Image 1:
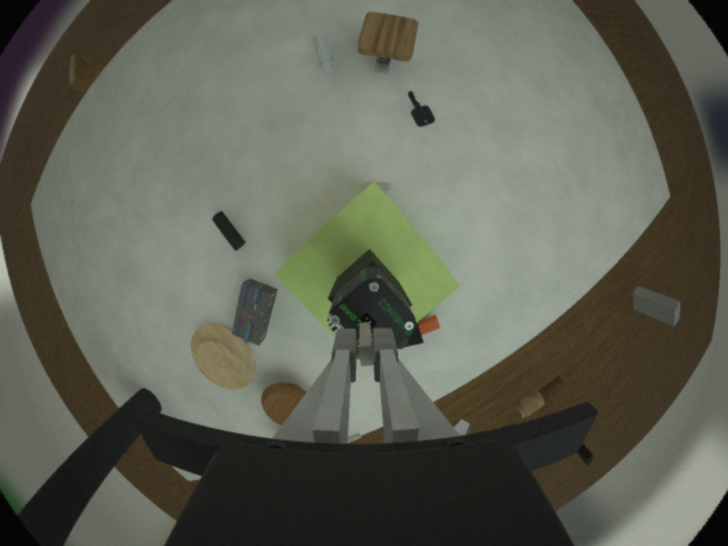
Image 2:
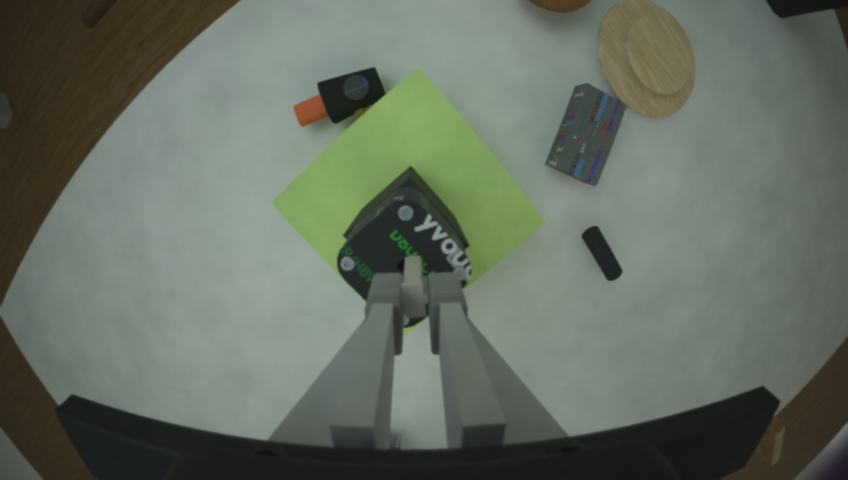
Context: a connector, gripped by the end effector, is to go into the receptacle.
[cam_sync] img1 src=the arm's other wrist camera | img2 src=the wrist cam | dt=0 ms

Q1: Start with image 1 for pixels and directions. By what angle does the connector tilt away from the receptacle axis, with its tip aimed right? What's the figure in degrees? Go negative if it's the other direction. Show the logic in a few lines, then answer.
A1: Tip at (365, 329)
20 mm back along its center line: (366, 348)
If it were straight, that would be at (366, 348)
The difference has a component of 0.0 px right
At about 2.32 px/mm, that's 0.0 / 2.32 = 0.0 mm
Its rear end leans asin(0.0 / 20) = 0° that way
So: 0
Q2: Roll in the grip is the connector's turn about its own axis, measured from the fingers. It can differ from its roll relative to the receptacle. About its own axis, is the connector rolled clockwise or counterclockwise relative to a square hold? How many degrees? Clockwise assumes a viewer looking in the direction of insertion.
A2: 7° counterclockwise
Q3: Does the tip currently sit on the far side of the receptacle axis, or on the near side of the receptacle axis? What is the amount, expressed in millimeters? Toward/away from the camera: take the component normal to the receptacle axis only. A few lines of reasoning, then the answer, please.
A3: Image 1: tip at (365, 329), receptacle at (368, 321)
Image 2: tip at (414, 267), receptacle at (409, 269)
Let g be the gap along the axis, d the offset away from image 1's camera, and s the offset to the right in image 1
s ≈ -1.7 mm
In image 1 it looks 4.1 mm out along the axis: 0.37 g + 0.93 d + 0.02 s = 4.1
In image 2 it looks -0.8 mm out along the axis: 0.34 g - 0.94 d + 0.07 s = -0.8
Solving: g = 4.9 mm, d = 2.5 mm
So: 2.5 mm to the far side
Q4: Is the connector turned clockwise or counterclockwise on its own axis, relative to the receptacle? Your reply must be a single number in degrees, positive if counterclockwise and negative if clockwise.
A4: -34
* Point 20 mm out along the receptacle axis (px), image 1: (369, 338)
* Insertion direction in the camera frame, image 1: [0.00, -0.20, 0.98]
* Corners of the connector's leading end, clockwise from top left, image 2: (404, 257), (420, 255), (423, 278), (408, 279)
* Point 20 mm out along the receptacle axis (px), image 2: (408, 293)
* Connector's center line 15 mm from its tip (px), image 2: (414, 284)
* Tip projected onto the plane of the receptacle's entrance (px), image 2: (414, 262)
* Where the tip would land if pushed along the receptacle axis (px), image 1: (365, 325)
